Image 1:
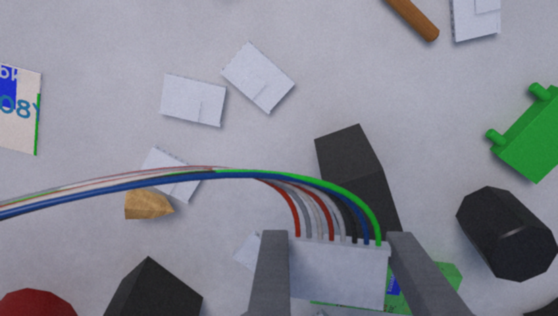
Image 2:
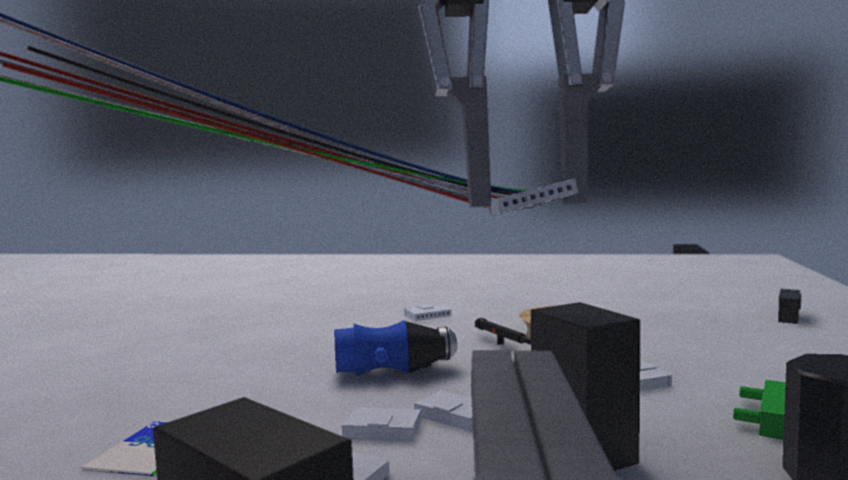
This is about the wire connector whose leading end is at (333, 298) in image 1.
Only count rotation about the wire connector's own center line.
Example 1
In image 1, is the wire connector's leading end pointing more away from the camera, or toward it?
away
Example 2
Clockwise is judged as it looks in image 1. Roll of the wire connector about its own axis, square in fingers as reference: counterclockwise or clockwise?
clockwise
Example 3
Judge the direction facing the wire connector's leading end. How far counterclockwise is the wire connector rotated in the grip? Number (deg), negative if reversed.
12
